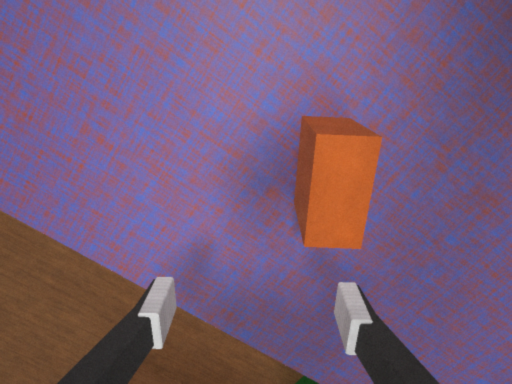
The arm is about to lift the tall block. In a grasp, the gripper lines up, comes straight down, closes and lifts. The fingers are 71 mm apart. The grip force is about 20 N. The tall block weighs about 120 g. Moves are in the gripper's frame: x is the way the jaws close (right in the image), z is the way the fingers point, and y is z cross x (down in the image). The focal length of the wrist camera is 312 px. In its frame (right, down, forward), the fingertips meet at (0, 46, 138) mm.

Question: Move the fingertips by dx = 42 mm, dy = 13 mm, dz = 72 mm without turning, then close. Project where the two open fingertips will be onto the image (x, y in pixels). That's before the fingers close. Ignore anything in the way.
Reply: (266, 238) and (372, 241)

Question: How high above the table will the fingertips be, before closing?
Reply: 34 mm

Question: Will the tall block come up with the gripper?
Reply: No

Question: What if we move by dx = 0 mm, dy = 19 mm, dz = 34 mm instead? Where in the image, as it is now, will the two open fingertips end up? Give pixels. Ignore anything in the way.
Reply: (193, 279) and (318, 283)

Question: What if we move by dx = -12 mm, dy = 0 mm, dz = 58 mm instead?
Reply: (180, 228) and (295, 232)
